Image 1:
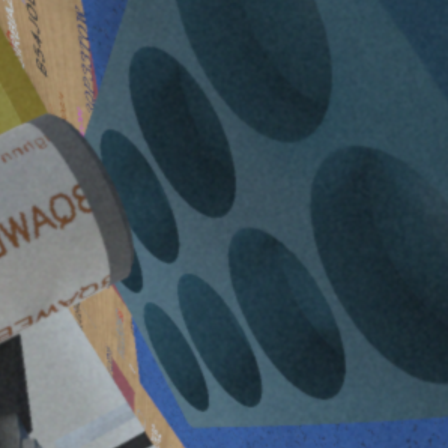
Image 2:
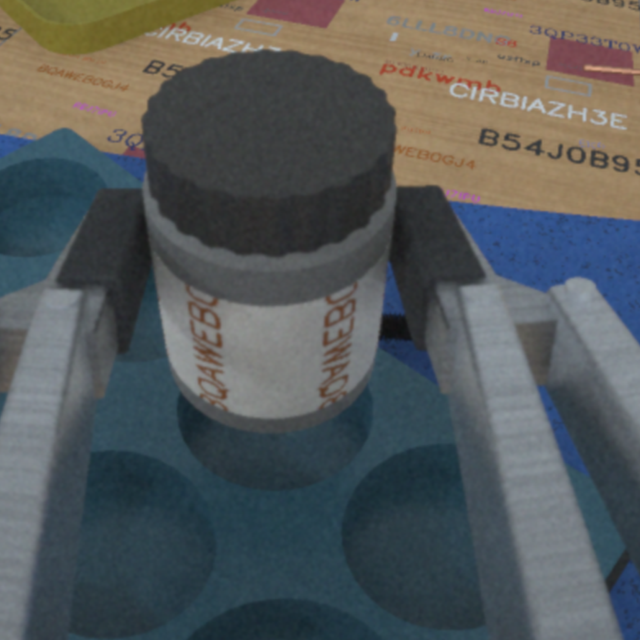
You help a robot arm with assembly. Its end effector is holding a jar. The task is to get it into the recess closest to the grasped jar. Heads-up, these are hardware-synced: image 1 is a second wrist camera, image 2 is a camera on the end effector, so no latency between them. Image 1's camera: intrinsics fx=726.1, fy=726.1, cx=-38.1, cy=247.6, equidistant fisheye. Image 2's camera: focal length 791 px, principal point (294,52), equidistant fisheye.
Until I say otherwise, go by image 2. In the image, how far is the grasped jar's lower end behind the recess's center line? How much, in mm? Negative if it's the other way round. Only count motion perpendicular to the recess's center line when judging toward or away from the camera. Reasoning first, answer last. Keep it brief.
Image 2: leading end at (271,352), recess at (275,406)
Image 1: leading end at (90,193), recess at (179,133)
Let g be the gap along the axis, d the offset away from image 2's camera, and s the offset to the right in image 2
s ≈ -0.6 mm
In image 2 it looks 11.9 mm out along the axis: 0.55 g + 0.83 d = 11.9
In image 1 it looks 25.8 mm out along the axis: 0.91 g + 0.35 d - 0.22 s = 25.8
Solving: g = 30.5 mm, d = -5.8 mm
Final answer: -5.8
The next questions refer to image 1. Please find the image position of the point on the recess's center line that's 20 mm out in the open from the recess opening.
(114,165)
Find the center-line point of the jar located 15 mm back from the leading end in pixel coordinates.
(36,220)
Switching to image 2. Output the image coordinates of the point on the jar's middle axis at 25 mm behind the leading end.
(270,274)
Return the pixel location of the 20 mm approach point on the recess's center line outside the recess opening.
(274,359)
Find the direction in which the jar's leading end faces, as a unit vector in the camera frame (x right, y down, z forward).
[-0.01, 0.86, 0.51]
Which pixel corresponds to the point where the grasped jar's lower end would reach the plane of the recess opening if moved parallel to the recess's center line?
(273,425)
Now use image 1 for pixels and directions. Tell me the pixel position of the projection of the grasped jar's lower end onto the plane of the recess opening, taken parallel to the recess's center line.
(191,143)
